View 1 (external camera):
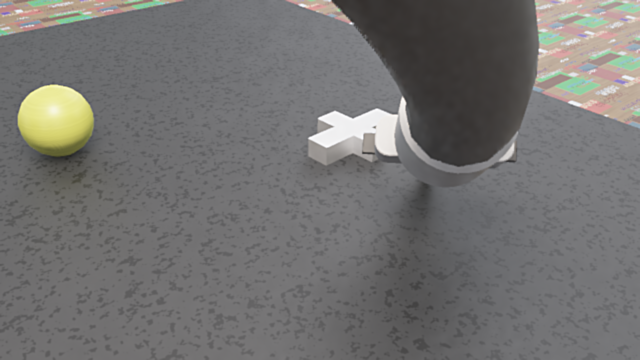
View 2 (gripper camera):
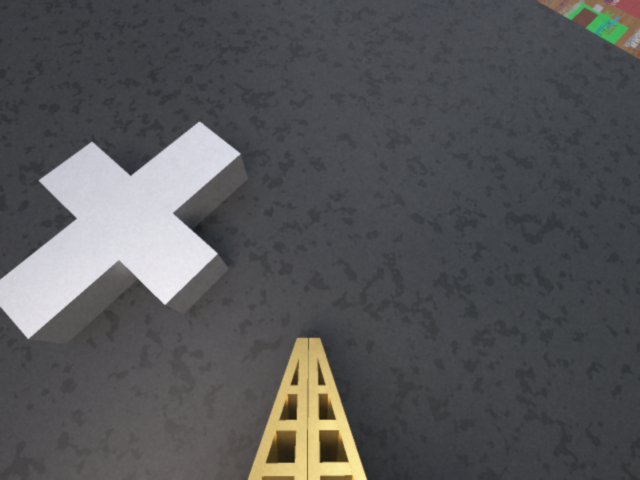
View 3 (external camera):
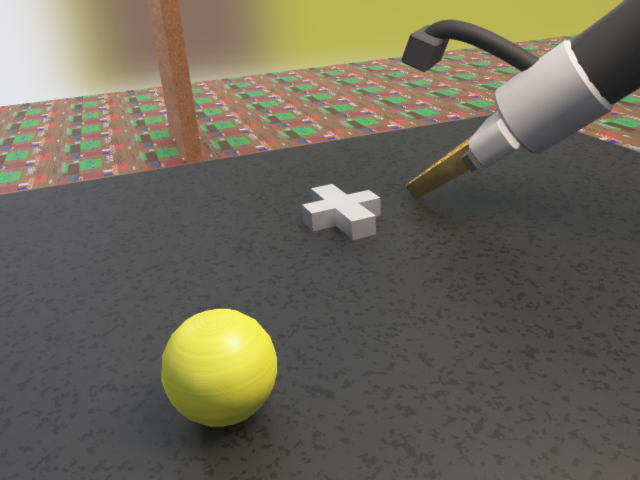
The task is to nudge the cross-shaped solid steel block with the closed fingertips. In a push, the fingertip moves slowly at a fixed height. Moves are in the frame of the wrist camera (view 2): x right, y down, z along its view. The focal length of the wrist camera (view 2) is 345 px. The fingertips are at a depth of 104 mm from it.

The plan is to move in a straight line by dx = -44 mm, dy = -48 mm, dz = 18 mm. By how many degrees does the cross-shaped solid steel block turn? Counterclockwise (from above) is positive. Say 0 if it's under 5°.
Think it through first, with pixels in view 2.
The push goes from (308, 356) to (185, 202).
In view 2, it goes mostly up.
The center of mass is at (136, 226).
The push's line passes right of the center of mass.
Pushing up, right of the center of mass, turns it counterclockwise.
Answer: 27
